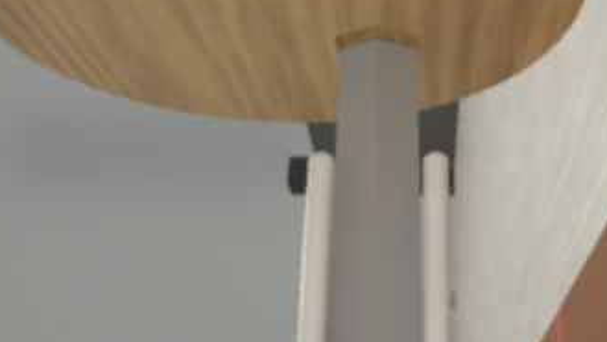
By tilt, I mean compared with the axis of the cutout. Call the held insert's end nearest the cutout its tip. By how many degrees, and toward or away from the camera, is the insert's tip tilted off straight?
6.5 degrees, away from the camera.
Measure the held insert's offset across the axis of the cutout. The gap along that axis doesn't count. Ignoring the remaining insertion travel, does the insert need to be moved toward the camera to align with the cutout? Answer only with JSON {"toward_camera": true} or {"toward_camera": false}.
{"toward_camera": true}
